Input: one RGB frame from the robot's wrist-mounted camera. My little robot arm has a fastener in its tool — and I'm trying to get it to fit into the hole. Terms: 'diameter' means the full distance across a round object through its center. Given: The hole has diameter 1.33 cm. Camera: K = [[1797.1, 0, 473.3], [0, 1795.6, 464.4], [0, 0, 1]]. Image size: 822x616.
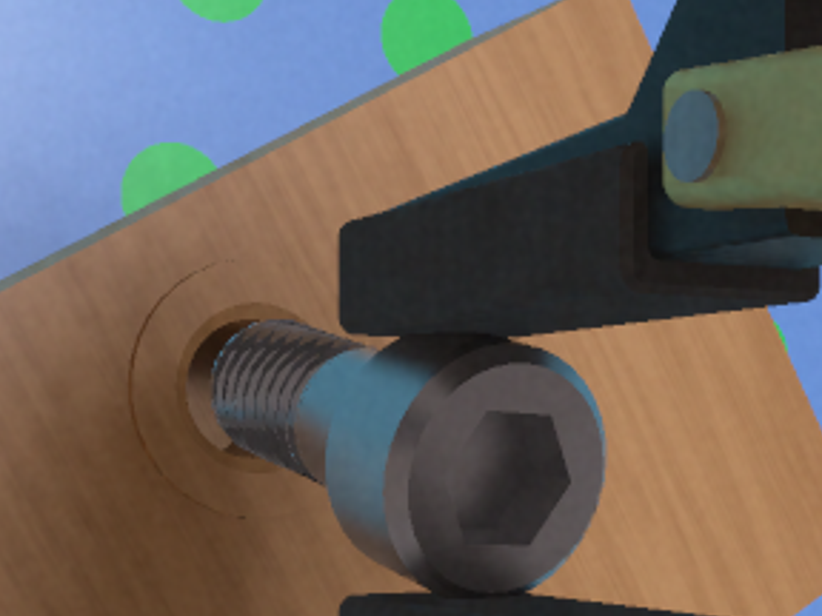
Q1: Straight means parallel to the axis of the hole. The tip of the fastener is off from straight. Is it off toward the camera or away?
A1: toward
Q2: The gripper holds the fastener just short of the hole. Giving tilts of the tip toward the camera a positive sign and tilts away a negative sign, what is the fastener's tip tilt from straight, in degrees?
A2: +4°
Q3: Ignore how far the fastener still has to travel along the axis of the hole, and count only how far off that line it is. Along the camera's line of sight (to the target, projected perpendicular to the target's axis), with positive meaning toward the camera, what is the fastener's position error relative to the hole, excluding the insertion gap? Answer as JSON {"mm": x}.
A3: {"mm": 4.8}
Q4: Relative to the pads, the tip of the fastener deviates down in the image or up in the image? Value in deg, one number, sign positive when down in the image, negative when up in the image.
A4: -12
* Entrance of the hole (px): (258, 388)
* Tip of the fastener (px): (269, 385)
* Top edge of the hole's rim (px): (250, 318)
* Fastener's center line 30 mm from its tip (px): (456, 458)
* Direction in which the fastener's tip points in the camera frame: [-0.54, -0.21, 0.81]
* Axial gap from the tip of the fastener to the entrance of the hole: 15.2 mm
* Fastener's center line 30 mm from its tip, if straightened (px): (425, 369)
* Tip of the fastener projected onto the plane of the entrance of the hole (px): (209, 391)
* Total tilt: 13°
